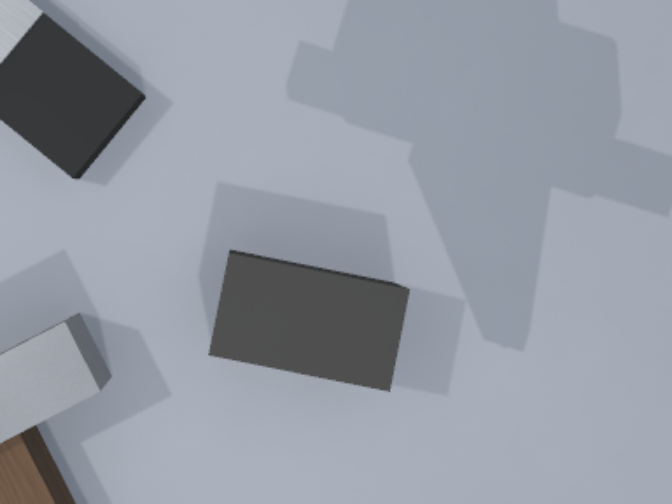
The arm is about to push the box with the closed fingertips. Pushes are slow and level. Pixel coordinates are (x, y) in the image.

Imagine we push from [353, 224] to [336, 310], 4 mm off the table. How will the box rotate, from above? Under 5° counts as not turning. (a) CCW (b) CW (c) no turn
b
